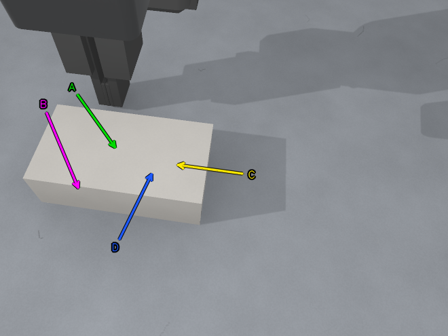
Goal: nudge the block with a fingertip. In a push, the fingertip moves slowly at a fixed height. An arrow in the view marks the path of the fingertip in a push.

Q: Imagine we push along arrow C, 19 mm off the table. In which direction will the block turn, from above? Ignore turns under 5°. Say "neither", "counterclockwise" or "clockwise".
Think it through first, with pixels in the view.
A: The push goes from (242, 173) to (178, 164).
In the view, it goes mostly left.
The center of mass is at (126, 163). Projected to the push's height, it's at (125, 157).
The push's line passes through the center of mass.
Pushing left, through the center of mass, slides it with almost no turn.
Answer: neither
